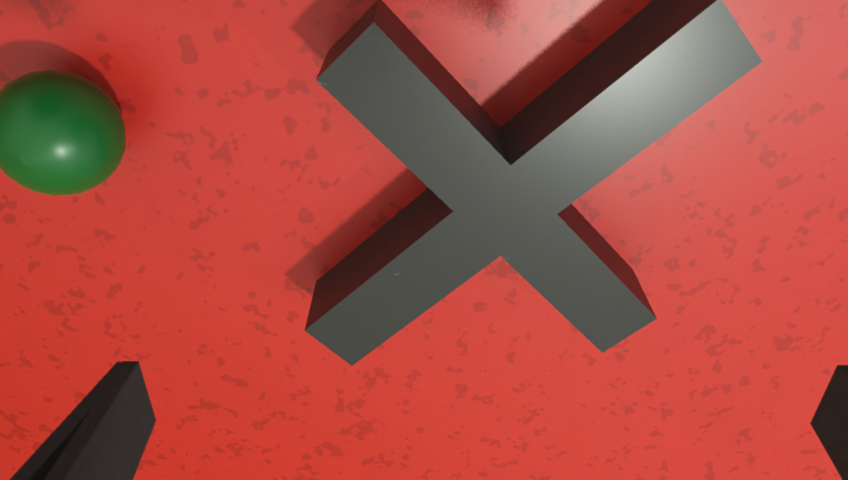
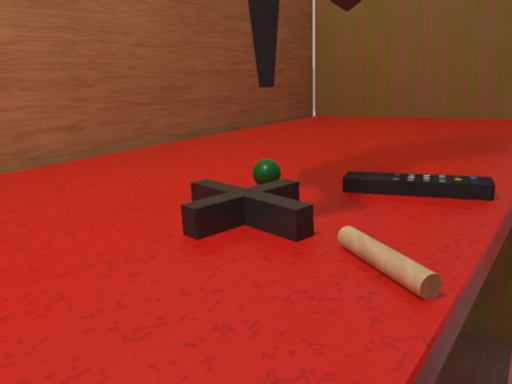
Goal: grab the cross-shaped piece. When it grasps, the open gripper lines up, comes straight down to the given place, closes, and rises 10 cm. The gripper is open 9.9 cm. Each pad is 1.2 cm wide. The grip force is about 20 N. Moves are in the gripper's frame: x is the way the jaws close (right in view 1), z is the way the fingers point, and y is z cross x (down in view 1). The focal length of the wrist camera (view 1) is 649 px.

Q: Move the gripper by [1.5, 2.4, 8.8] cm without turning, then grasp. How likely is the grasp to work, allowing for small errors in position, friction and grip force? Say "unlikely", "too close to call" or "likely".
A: unlikely
